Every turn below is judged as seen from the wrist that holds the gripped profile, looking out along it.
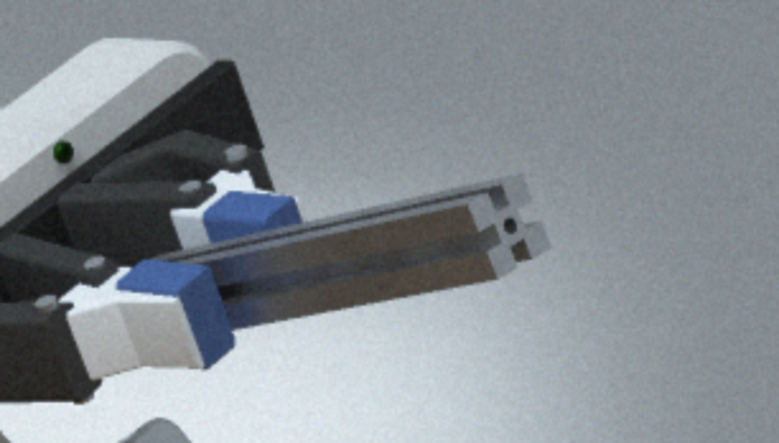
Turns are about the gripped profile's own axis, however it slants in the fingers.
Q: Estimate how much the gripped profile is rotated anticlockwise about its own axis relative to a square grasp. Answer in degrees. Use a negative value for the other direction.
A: 8.4
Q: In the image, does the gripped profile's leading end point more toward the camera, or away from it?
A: toward
